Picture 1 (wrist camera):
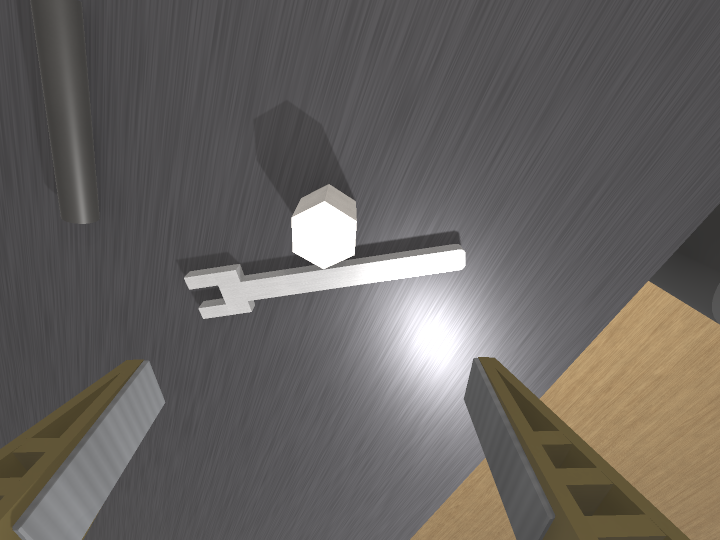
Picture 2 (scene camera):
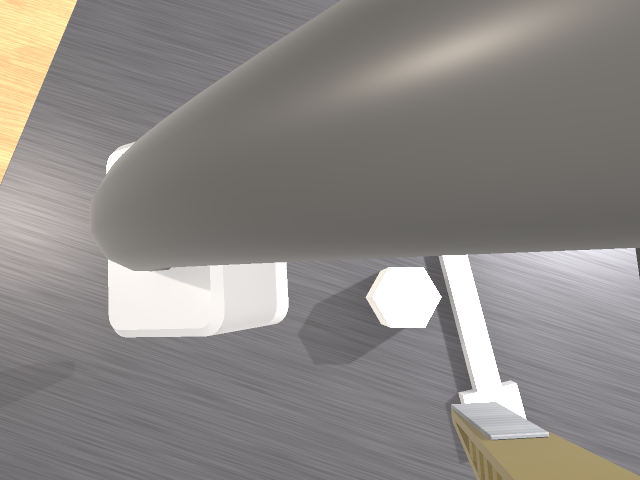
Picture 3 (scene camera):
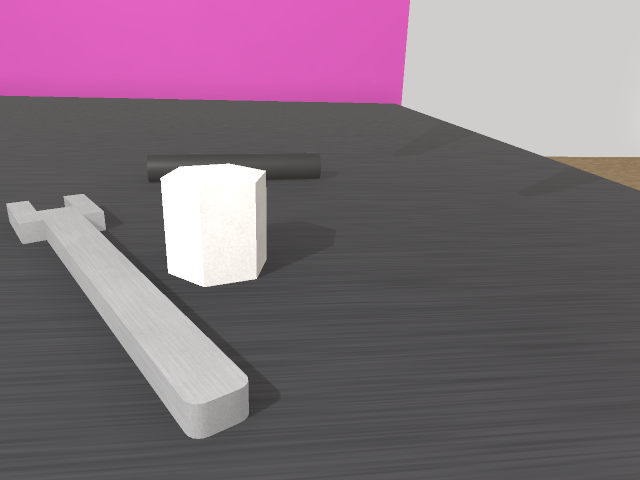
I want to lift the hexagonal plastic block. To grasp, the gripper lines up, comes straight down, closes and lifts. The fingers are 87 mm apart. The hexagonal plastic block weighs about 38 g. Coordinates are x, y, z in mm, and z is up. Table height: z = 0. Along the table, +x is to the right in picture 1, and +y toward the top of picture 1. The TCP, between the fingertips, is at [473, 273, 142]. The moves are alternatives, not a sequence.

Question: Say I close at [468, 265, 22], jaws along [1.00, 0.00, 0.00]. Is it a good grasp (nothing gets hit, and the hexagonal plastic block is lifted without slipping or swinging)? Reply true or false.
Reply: true

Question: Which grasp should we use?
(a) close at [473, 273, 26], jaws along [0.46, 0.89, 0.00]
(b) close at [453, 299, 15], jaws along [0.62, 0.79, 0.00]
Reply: (a)

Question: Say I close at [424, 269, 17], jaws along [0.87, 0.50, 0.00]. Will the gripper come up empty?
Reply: Yes.

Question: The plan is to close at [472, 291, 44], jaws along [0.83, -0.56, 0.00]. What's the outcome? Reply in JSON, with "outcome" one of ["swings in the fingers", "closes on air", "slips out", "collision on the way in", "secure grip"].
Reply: {"outcome": "closes on air"}

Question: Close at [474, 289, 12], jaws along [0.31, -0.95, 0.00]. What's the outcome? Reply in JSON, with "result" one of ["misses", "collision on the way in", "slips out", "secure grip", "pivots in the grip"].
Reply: {"result": "secure grip"}

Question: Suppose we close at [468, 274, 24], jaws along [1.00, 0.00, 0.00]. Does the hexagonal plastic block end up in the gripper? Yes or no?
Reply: Yes

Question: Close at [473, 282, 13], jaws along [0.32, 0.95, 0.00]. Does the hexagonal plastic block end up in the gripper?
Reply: Yes

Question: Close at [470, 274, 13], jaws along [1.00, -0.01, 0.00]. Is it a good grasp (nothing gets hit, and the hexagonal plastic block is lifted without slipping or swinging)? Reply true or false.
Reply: true
